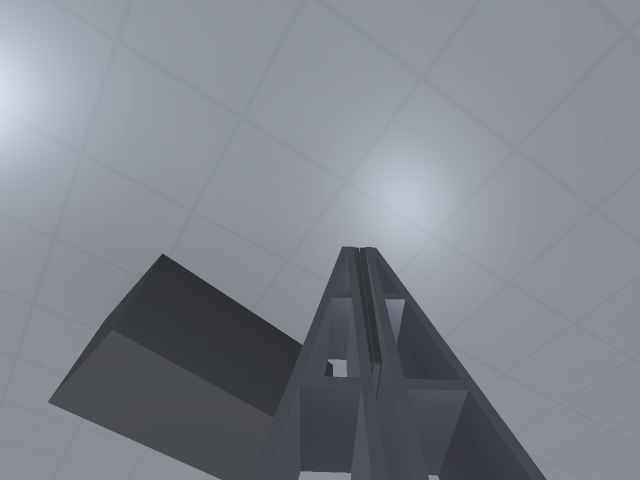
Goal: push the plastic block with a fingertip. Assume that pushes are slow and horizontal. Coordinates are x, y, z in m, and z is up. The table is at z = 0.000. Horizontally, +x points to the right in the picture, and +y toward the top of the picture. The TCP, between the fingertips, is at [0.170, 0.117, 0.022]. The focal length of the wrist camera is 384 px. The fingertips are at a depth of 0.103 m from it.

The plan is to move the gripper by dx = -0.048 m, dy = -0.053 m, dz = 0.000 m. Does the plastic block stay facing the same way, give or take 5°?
Yes
